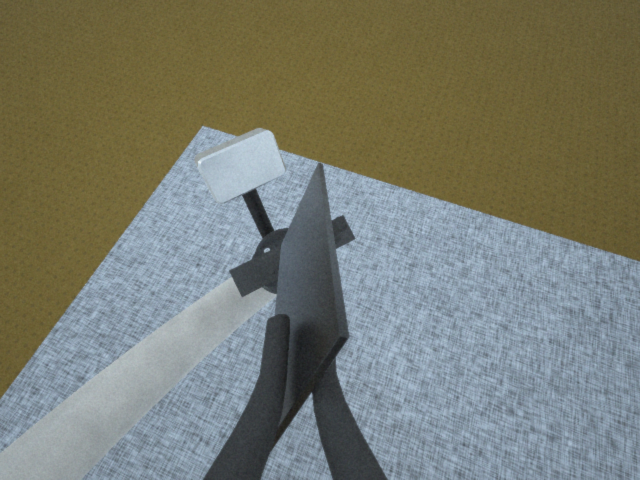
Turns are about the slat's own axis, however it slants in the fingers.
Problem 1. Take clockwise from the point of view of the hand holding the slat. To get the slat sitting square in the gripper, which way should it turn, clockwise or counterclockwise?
Counterclockwise
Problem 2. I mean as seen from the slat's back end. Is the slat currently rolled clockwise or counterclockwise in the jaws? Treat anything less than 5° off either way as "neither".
Clockwise
